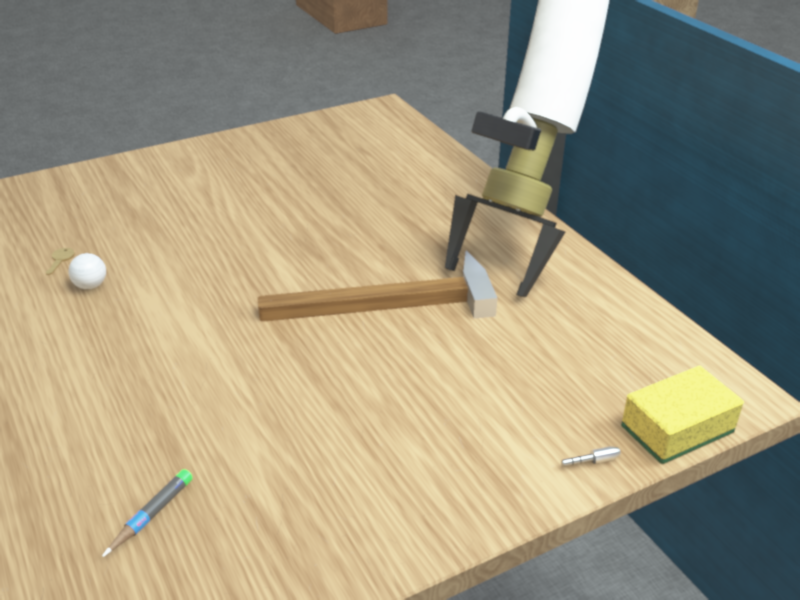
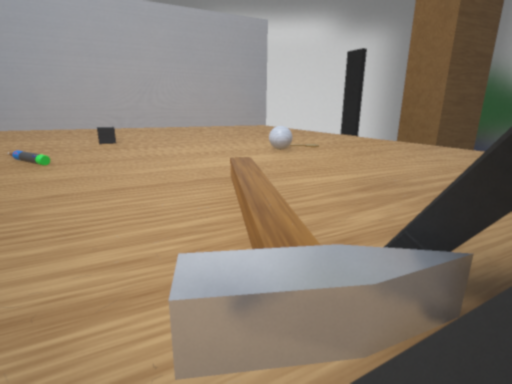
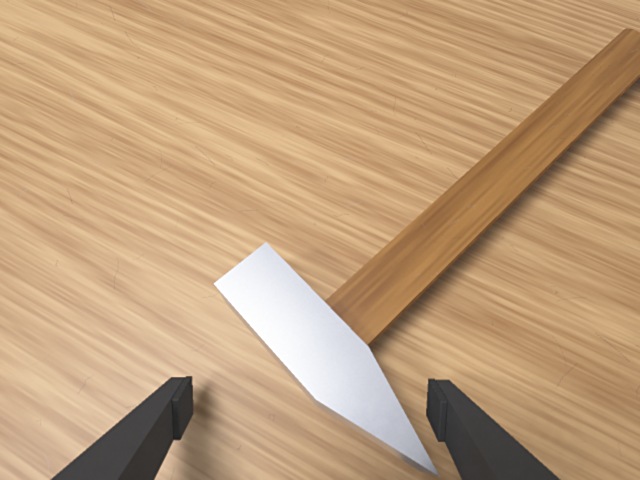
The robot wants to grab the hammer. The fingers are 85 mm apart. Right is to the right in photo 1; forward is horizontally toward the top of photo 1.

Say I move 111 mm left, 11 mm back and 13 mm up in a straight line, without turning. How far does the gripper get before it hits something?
About 27 mm
